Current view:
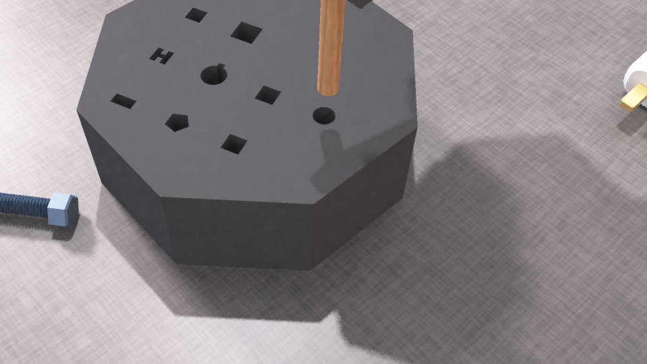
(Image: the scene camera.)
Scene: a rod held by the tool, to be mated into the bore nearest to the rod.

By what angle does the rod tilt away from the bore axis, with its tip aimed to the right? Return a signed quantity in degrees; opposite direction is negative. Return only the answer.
0.0
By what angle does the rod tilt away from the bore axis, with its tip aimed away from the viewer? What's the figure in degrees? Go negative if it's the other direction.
0.0
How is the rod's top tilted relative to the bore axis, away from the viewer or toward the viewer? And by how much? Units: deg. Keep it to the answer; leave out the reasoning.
0.0°
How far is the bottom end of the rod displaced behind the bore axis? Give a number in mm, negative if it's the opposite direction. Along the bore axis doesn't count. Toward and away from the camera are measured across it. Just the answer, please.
-2.3
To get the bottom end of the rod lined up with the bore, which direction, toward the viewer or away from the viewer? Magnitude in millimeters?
2.3 mm away
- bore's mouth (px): [324, 115]
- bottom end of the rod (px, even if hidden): [327, 90]
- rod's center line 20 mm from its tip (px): [330, 47]
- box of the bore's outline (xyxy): [312, 107, 335, 124]
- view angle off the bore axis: 41.4°
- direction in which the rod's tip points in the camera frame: [-0.03, 0.59, 0.81]
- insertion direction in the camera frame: [-0.03, 0.59, 0.81]
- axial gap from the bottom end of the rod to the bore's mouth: 16.1 mm
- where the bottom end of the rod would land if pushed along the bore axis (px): [326, 120]
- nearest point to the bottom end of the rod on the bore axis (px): [325, 85]
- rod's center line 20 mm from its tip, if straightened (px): [330, 48]
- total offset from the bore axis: 2.4 mm
